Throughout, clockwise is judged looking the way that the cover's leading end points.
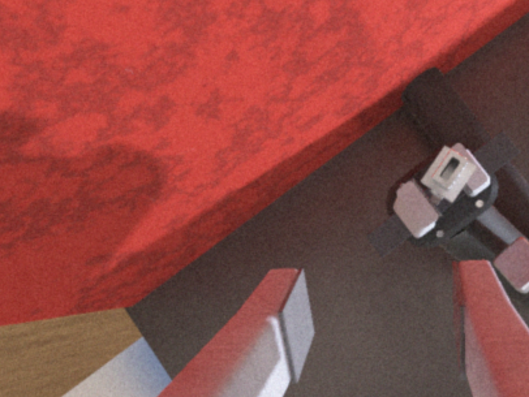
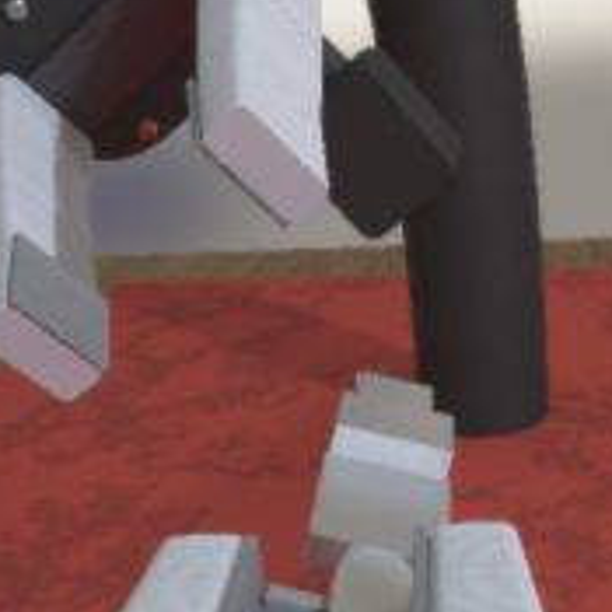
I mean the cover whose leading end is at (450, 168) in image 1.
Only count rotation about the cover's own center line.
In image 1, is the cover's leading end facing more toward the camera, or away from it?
Toward
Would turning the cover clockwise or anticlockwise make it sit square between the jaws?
Anticlockwise
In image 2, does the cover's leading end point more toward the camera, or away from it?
Away
